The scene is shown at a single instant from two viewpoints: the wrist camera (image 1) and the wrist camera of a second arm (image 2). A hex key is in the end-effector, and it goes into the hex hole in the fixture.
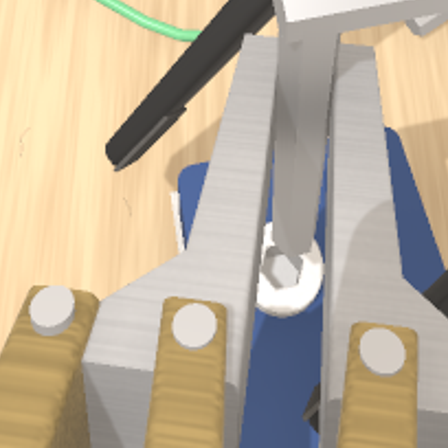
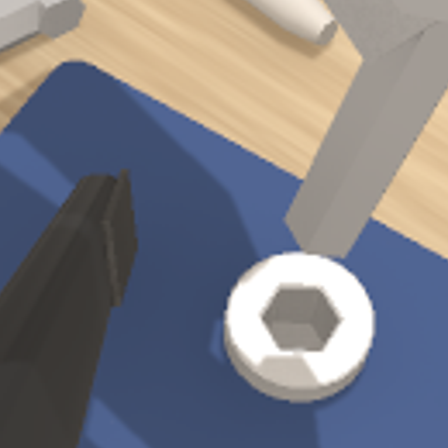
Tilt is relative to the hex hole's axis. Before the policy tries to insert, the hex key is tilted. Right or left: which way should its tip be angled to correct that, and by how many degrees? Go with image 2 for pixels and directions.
Right, 7 degrees

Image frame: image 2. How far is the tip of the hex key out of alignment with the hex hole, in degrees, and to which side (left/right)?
7 degrees, left
